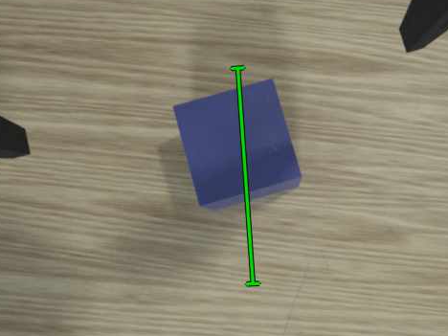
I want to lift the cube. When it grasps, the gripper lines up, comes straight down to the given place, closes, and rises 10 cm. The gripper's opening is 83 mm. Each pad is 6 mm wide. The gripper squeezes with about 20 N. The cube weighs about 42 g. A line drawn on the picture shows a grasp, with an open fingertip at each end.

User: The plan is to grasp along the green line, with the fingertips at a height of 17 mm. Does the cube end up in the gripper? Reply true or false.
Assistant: true
